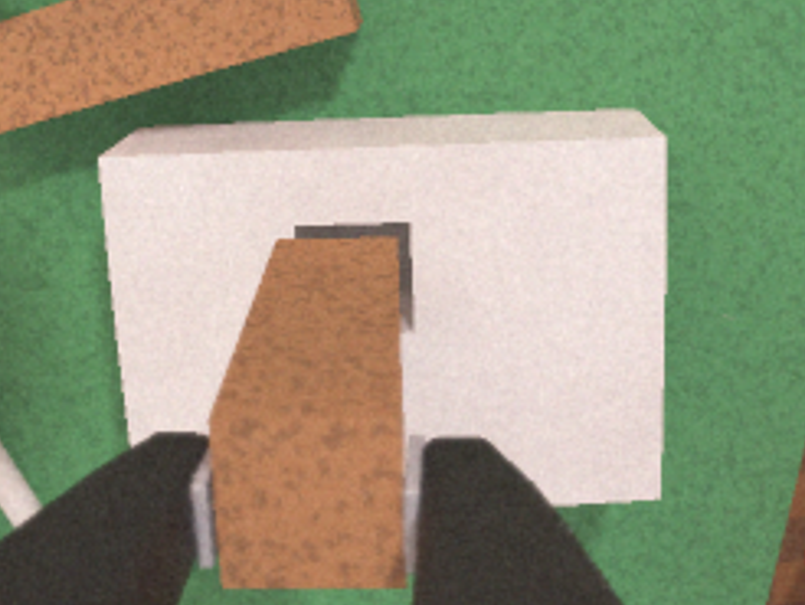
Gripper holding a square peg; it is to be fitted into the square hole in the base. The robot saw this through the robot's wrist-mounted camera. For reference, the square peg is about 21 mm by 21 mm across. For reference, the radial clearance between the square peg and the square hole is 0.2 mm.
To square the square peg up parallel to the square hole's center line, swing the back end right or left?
Left
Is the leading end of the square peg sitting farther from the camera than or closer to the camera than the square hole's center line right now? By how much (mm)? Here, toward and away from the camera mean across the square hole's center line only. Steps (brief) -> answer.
Leading end at [338, 296], square hole at [354, 279]
Gap along the axis ≈ 12.4 mm
Pushed straight in, it lands at [343, 276]
Its miss has a component of 1.2 px closer to the camera
Scale that way ≈ 5.17 px/mm
Offset = 1.2 / 5.17 = 0.2 mm
Answer: 0.2 mm closer
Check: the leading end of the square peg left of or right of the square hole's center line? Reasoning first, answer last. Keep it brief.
Leading end at [338, 296], square hole at [354, 279]
Gap along the axis ≈ 12.4 mm
Pushed straight in, it lands at [343, 276]
Its miss has a component of 12.0 px left
Scale that way ≈ 5.42 px/mm
Offset = 12.0 / 5.42 = 2.2 mm
Answer: Left
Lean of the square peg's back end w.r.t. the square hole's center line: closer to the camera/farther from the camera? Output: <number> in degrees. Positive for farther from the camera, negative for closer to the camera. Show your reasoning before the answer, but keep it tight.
If it were straight, the square peg would be seen about 18° from end-on
It's seen about 16° from end-on
Its back end leans 18 - 16 = 2° closer to the camera, so its leading end points farther from the camera
Answer: -2
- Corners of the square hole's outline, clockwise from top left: [293, 226], [409, 222], [414, 332], [301, 335]
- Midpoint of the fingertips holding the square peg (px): [320, 470]
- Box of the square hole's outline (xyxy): [293, 222, 414, 335]
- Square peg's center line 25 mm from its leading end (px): [332, 341]
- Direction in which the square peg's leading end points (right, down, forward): [-0.06, -0.17, 0.98]
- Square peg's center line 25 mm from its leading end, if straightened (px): [327, 345]
